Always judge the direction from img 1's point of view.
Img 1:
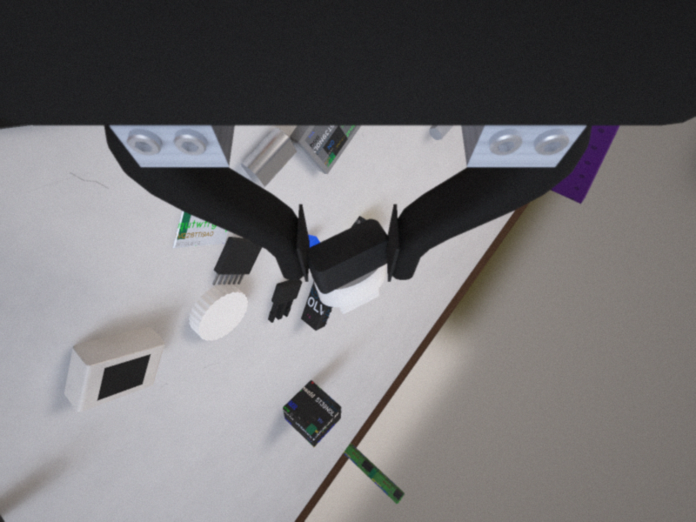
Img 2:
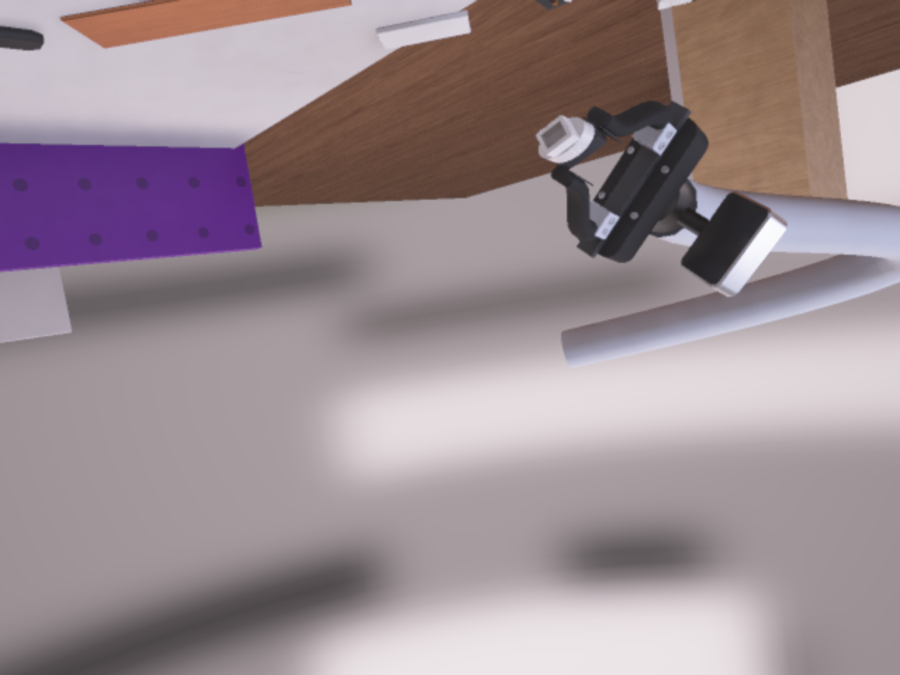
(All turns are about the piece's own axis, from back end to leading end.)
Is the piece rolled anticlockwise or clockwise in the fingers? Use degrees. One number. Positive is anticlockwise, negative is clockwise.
27
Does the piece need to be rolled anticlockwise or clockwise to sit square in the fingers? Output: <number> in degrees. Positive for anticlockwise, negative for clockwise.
-27
